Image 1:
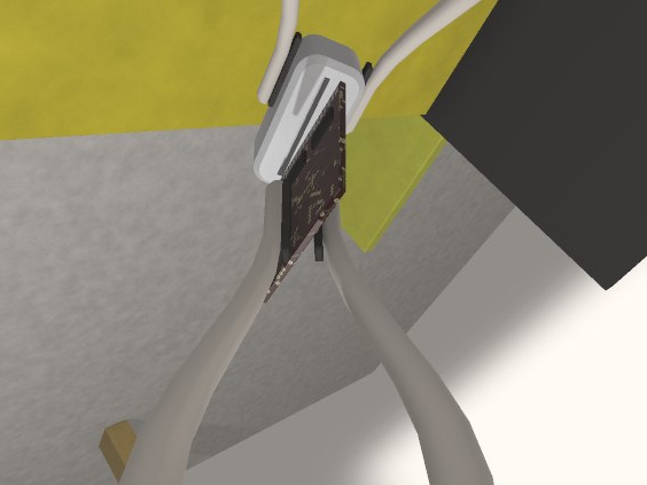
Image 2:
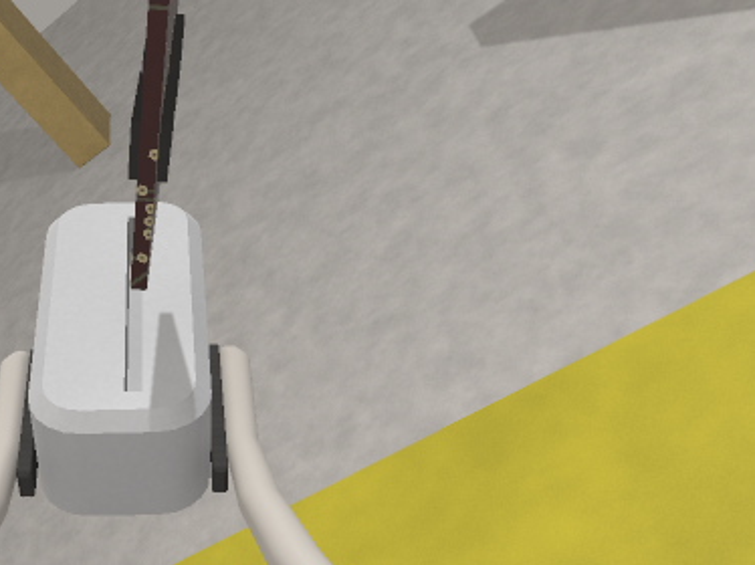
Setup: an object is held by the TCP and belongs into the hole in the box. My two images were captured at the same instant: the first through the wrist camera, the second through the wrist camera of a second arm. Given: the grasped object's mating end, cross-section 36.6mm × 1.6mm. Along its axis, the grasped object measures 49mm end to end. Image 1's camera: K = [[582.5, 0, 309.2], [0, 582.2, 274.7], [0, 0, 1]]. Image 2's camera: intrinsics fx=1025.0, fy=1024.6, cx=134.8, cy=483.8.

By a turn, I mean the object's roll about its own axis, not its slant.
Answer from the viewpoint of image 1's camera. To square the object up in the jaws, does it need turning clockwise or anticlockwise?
Anticlockwise
